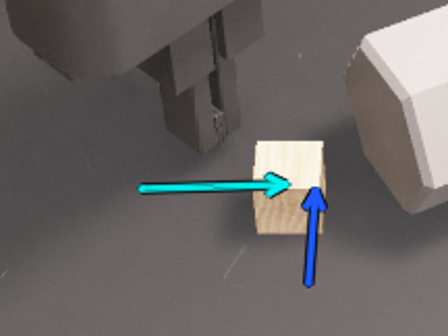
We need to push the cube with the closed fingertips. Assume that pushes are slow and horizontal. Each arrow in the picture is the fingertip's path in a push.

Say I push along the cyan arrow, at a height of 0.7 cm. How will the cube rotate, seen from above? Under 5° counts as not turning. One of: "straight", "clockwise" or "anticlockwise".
clockwise
